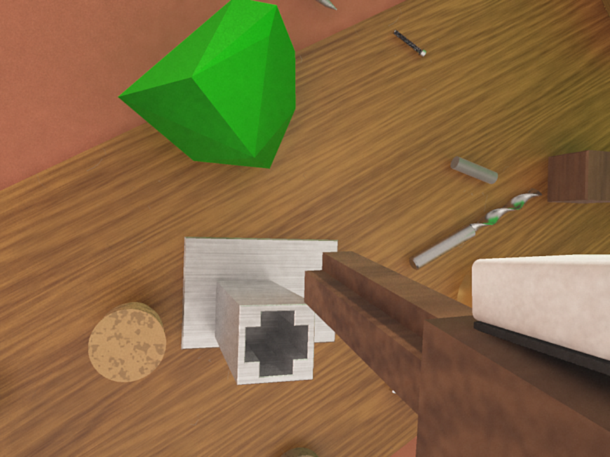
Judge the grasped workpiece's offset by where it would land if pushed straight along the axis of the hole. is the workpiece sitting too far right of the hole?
yes
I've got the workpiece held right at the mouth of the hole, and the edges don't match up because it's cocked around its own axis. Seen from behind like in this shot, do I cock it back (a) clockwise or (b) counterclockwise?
a
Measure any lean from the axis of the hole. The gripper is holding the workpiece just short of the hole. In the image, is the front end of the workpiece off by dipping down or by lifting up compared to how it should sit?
up
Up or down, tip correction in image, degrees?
Down 7°
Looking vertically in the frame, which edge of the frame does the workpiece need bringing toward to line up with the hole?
The bottom edge
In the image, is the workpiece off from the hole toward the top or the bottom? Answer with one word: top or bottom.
top
